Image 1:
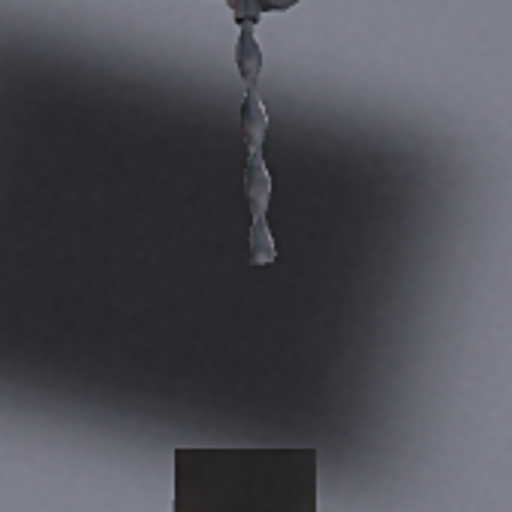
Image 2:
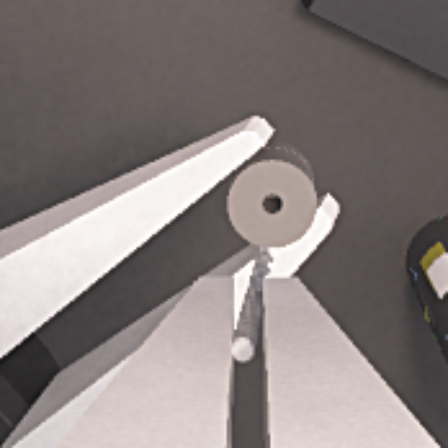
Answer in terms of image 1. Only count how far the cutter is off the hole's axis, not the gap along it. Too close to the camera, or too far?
Too close.

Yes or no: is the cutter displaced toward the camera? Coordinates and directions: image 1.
Yes

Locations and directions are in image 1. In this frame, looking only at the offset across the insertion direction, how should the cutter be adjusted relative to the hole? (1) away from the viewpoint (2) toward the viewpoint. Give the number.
1

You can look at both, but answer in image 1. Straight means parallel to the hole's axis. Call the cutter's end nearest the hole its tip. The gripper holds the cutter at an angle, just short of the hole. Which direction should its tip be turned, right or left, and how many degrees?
Left, 3 degrees

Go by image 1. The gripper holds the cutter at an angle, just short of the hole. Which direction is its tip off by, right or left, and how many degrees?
Right, 3 degrees

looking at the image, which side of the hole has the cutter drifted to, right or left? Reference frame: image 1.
right

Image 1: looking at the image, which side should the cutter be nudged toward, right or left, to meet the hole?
left

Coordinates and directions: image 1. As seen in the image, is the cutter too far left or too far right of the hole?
Too far right
